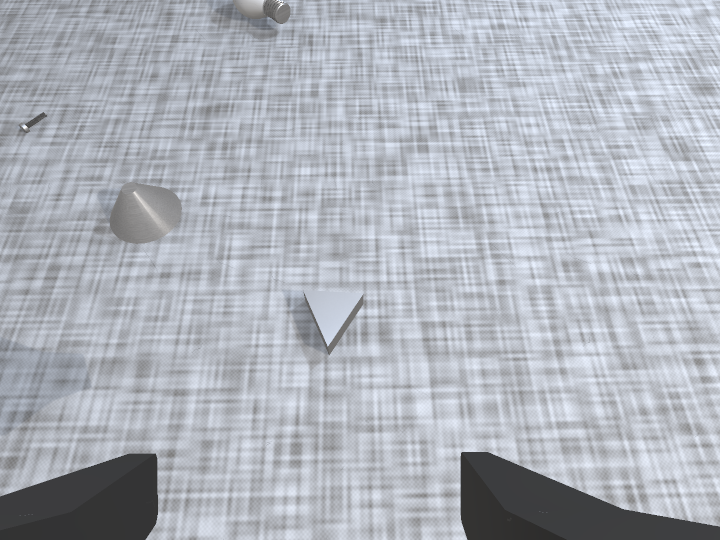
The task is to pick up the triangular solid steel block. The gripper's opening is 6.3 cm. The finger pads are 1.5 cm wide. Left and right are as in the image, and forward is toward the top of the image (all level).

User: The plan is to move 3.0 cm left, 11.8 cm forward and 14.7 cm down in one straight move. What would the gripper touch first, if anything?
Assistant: The triangular solid steel block
